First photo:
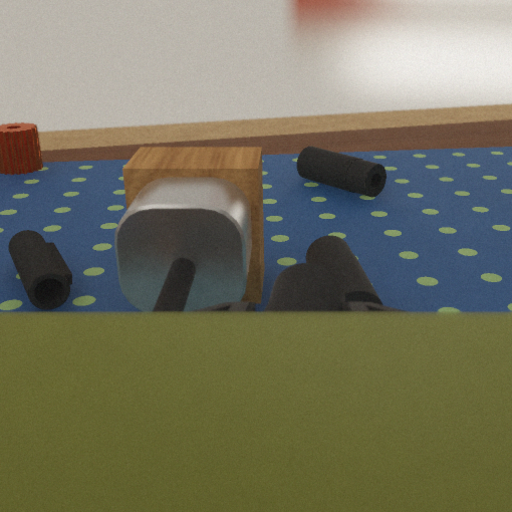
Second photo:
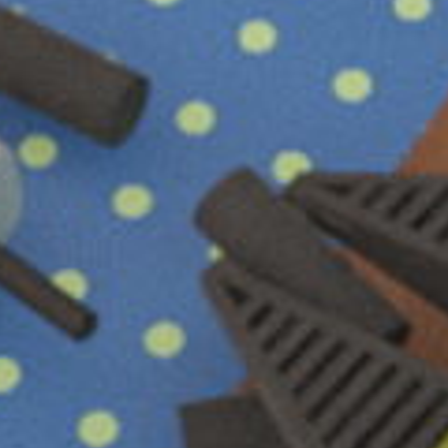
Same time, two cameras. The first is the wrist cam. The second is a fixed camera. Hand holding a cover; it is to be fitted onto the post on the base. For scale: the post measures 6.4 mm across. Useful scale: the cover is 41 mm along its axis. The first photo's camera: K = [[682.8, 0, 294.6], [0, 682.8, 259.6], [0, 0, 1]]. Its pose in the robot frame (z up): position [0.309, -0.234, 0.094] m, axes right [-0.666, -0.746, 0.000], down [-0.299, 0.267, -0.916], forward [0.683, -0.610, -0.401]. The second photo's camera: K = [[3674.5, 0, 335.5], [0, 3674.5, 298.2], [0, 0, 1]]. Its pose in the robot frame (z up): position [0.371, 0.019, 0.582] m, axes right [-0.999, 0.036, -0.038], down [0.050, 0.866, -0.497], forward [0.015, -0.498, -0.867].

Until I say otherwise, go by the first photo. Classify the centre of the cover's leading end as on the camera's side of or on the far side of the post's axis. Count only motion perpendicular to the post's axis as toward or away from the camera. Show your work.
The first photo: leading end at (308, 293), post at (162, 326)
The second photo: leading end at (221, 195), post at (90, 330)
Let g be the gap along the axis, d the offset away from the first photo's camera, and s the offset to the right in the first photo
s ≈ 28.6 mm
In the first photo it looks -15.4 mm out along the axis: 0.52 g + 0.84 d - 0.16 s = -15.4
In the second photo it looks 4.7 mm out along the axis: 0.92 g + 0.33 d + 0.2 s = 4.7
Solving: g = 4.5 mm, d = -15.7 mm
=> Camera's side
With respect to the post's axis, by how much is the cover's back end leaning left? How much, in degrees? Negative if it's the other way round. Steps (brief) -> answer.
Leading end at (308, 293)
10 mm back along its center line: (302, 322)
If it were straight, that would be at (309, 317)
The difference has a component of 5.8 px left
At about 5.29 px/mm, that's 5.8 / 5.29 = 1.1 mm
Its back end leans asin(1.1 / 10) = 6° that way, so its leading end points right
=> 6
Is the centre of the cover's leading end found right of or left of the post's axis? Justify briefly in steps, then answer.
Leading end at (308, 293), post at (162, 326)
Gap along the axis ≈ 4.7 mm
Pushed straight on, it lands at (308, 283)
Its miss has a component of 136.2 px right
Scale that way ≈ 4.76 px/mm
Offset = 136.2 / 4.76 = 28.6 mm
=> Right
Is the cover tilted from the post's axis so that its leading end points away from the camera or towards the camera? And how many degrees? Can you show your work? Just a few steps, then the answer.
Leading end at (308, 293)
10 mm back along its center line: (302, 322)
If it were straight, that would be at (309, 317)
The difference has a component of 6.1 px away from the camera
At about 4.71 px/mm, that's 6.1 / 4.71 = 1.3 mm
Its back end leans asin(1.3 / 10) = 7° that way, so its leading end points towards the camera
=> Towards, 7 degrees
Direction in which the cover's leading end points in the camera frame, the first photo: [0.13, -0.49, 0.86]
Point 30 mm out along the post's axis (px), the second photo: (219, 424)
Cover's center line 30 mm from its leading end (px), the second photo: (337, 311)
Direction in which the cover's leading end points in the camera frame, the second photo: [-0.68, -0.67, 0.29]
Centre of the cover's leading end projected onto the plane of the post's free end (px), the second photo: (201, 181)
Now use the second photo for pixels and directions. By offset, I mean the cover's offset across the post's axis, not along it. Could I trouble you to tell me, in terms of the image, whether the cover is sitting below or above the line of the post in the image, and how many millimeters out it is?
Above, 32.6 mm
